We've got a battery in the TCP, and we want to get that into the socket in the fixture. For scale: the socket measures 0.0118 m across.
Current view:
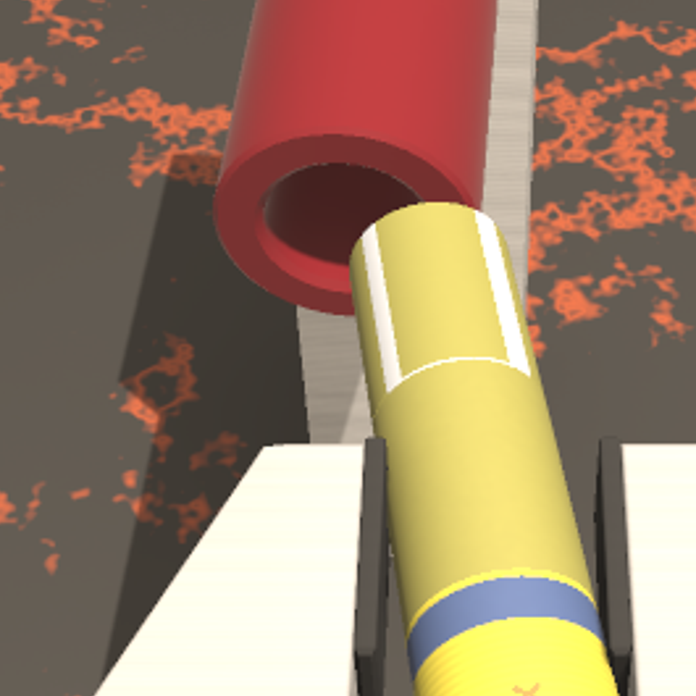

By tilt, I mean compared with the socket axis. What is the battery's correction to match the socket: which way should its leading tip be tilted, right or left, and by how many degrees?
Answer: Right, 11 degrees
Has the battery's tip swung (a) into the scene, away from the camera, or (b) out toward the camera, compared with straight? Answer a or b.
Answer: a
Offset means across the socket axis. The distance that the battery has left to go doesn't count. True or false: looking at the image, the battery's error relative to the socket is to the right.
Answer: True
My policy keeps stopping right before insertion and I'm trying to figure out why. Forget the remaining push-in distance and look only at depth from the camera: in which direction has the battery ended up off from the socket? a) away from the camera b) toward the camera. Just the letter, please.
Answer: b
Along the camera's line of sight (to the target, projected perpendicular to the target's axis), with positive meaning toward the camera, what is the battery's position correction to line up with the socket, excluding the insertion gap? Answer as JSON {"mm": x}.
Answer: {"mm": -6}
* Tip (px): (428, 260)
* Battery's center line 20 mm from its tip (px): (473, 488)
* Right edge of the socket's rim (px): (428, 240)
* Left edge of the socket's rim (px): (262, 219)
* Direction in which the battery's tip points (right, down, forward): [-0.16, -0.71, 0.69]
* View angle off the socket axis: 46°
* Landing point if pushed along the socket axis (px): (436, 176)
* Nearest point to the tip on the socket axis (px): (333, 313)
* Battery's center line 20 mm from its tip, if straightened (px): (403, 507)
